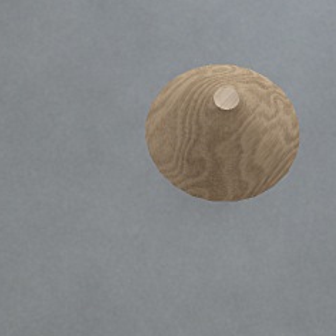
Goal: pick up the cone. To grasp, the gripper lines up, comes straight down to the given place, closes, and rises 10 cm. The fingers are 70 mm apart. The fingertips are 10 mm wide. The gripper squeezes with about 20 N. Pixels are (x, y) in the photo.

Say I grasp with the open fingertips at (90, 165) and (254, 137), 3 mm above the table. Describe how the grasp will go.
A finger hits the cone on the way in.
